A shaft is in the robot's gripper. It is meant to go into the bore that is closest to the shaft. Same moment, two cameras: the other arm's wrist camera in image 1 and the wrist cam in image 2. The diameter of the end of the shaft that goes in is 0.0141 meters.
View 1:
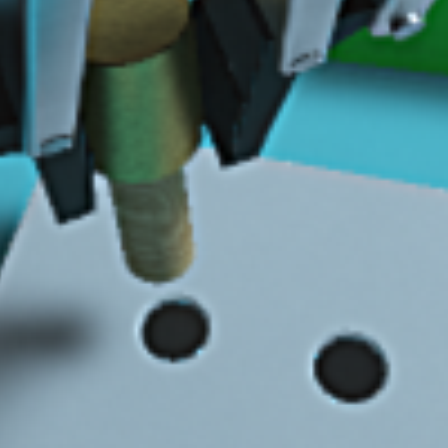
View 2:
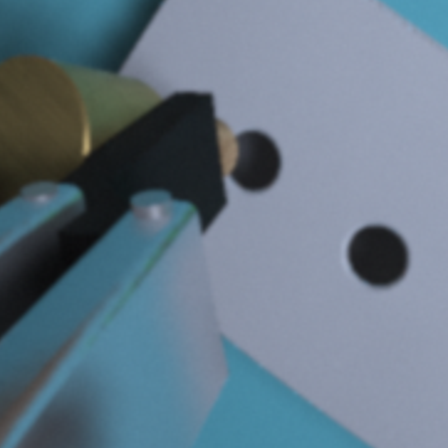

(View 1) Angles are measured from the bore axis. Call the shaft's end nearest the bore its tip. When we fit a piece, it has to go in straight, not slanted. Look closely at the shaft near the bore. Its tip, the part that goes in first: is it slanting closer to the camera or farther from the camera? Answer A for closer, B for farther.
A
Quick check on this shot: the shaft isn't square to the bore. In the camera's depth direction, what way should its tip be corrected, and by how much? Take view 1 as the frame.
Away from the camera, 3°
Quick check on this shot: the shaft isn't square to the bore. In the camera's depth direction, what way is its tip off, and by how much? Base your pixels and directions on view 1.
Toward the camera, 3°
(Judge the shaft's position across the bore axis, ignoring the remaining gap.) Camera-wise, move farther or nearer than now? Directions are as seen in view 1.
Nearer
